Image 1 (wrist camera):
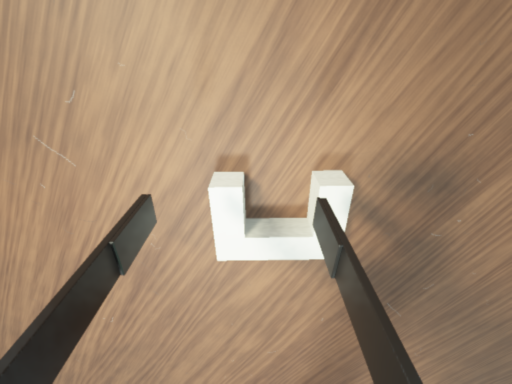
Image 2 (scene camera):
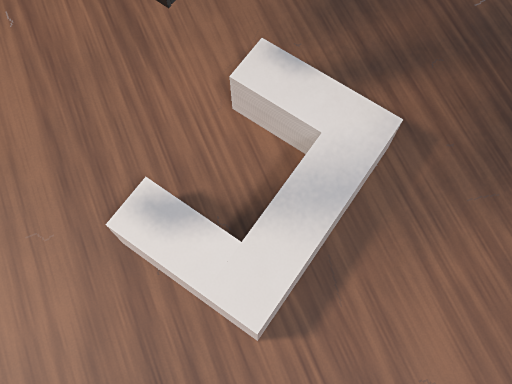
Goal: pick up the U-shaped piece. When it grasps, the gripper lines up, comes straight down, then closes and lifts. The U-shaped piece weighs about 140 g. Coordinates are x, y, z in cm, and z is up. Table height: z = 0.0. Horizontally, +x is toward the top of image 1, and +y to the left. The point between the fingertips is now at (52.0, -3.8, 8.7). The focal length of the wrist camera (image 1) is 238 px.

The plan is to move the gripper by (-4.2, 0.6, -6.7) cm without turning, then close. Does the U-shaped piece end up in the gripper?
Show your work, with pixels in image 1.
Open fingertips: (187, 207) and (284, 208)
Their height above the table: 2.0 cm
Way in: clear.
The fingers overlap it by 0.9 cm from their tips.
Width at the pads: 2.5 cm
Once gripped, the pads press on it head-on.
Weight: about 140 g
Center of mass: (277, 223), 4.7 cm horizontally from the middle of where it's gripped
The pads can hold that.
Answer: Yes.

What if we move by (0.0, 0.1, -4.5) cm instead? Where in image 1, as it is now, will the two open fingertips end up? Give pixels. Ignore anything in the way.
(177, 171) and (297, 174)

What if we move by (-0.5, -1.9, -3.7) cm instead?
(207, 183) and (330, 185)

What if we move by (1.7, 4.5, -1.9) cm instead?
(77, 162) and (227, 165)

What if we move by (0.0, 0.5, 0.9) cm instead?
(137, 219) and (309, 222)
